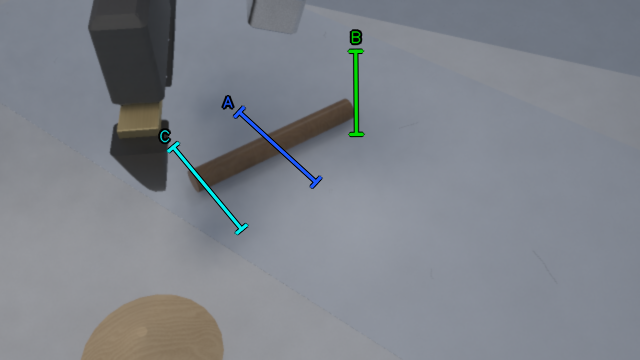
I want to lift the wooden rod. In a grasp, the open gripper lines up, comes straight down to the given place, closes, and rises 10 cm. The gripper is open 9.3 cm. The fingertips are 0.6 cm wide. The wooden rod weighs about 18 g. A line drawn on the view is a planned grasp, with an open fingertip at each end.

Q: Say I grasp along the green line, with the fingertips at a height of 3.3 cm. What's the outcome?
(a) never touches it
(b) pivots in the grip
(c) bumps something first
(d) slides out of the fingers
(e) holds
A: a
